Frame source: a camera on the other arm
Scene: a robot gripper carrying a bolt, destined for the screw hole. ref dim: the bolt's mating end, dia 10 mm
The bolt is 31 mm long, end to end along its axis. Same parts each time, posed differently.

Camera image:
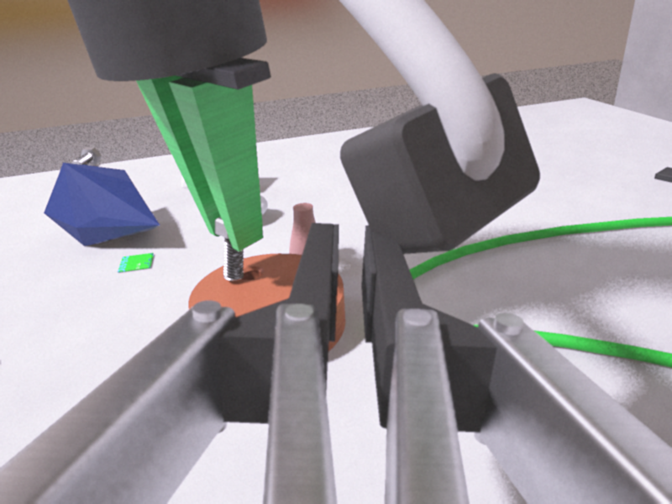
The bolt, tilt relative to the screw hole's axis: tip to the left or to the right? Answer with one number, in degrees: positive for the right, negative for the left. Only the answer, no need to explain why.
-10
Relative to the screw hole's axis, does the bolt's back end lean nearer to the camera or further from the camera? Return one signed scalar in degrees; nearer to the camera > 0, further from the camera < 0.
-6
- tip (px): (233, 277)
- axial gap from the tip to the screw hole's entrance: 2.0 mm

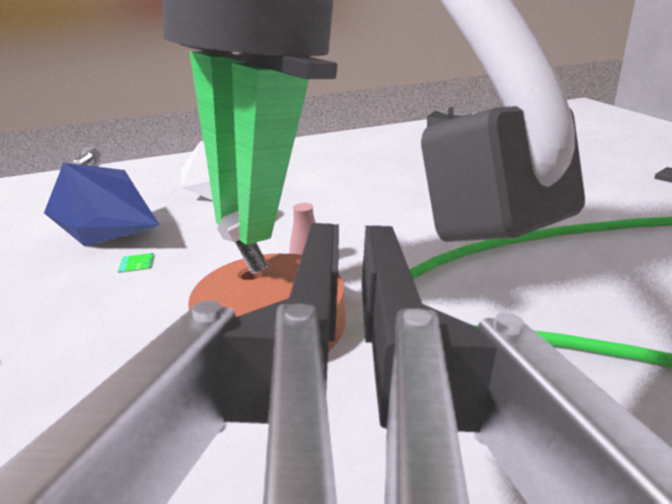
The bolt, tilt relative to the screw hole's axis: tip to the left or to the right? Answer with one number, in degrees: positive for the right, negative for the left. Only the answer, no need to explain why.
17
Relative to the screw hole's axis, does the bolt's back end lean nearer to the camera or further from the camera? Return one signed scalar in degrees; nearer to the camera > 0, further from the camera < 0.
3
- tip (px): (259, 267)
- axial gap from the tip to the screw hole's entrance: 3.3 mm

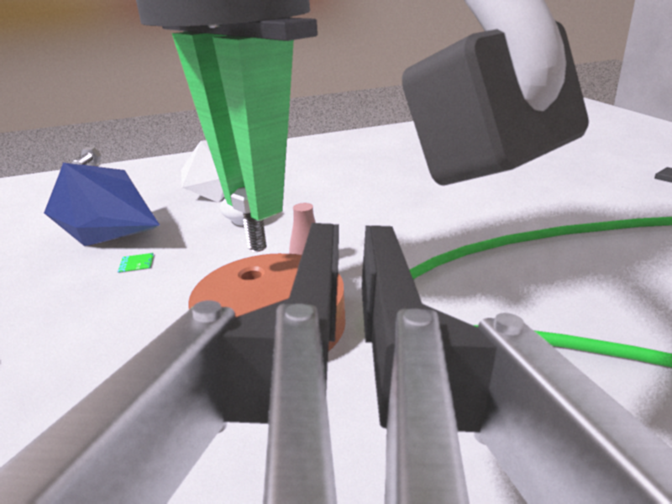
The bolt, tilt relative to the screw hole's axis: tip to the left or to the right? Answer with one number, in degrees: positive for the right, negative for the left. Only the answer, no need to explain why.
0
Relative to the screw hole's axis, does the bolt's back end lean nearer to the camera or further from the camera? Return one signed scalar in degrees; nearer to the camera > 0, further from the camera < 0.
0
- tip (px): (257, 248)
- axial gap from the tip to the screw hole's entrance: 12.9 mm

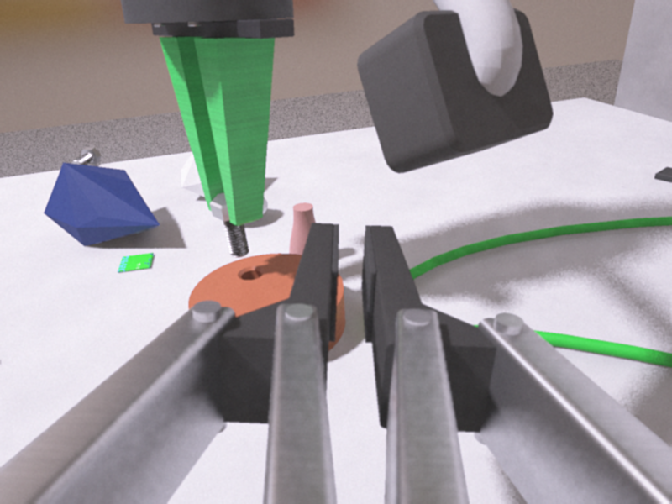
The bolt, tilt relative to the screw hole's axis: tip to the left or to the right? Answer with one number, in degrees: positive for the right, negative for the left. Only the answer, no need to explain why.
2
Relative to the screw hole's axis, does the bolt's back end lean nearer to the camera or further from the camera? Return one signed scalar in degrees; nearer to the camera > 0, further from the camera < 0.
4
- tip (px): (239, 252)
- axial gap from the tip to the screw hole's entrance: 11.9 mm

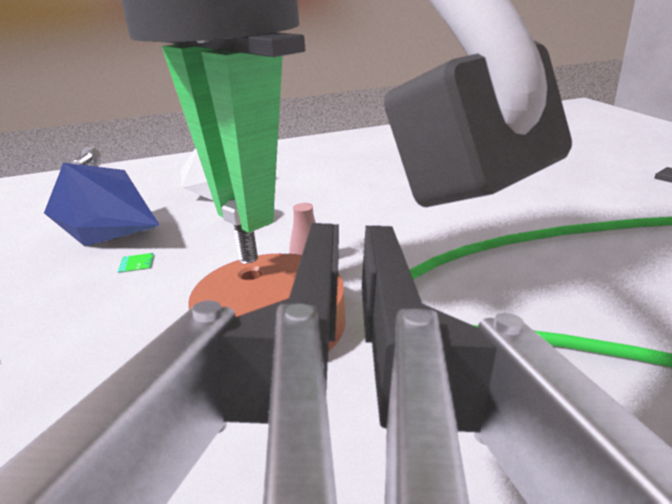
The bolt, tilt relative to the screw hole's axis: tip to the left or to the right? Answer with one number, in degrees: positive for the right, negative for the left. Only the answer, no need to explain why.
0
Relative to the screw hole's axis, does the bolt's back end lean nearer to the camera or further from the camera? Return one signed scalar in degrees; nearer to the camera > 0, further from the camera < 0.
0
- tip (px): (248, 259)
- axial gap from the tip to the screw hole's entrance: 8.3 mm

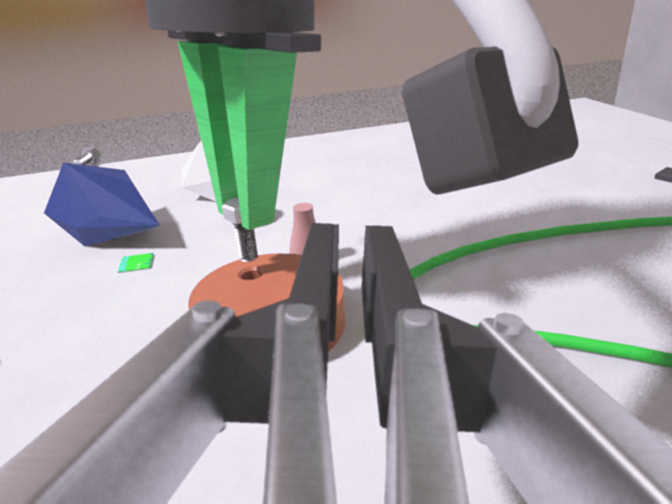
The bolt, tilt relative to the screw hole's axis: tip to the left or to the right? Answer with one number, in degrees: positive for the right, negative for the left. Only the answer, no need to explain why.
0
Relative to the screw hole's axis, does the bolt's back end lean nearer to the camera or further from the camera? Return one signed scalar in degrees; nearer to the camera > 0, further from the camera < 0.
0
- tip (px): (248, 257)
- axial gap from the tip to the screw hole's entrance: 8.3 mm
